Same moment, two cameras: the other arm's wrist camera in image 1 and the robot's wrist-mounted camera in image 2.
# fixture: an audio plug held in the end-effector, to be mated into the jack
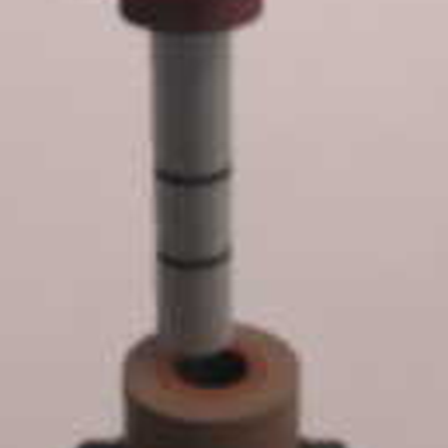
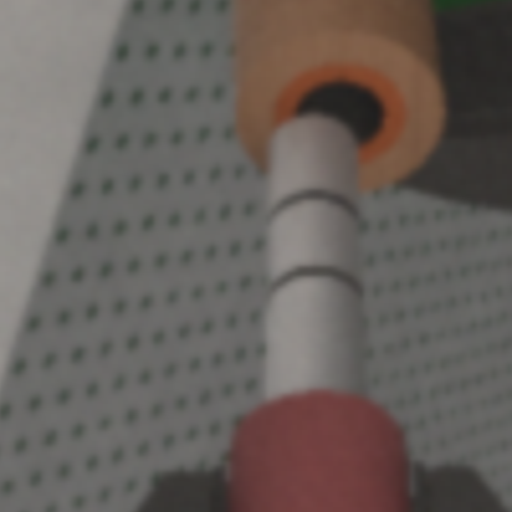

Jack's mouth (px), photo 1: (211, 368)
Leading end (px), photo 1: (194, 344)
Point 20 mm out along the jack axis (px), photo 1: (210, 154)
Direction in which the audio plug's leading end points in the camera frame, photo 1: [0.00, 0.89, 0.45]
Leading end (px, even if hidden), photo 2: (312, 141)
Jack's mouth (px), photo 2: (339, 116)
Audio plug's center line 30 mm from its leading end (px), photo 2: (318, 452)
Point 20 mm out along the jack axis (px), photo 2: (352, 309)
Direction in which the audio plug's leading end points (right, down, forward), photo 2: [-0.01, -0.62, 0.78]
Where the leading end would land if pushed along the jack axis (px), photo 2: (312, 132)
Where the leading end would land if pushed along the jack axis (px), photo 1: (194, 355)
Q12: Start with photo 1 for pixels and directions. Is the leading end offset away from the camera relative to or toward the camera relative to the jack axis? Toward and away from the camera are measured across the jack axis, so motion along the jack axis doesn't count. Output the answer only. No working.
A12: Away
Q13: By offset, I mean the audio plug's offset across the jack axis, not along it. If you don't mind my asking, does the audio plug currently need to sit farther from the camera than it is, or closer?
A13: closer
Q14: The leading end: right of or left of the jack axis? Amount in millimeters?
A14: Left, 1.4 mm
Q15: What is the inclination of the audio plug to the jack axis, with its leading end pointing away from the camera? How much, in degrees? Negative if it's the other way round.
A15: -1
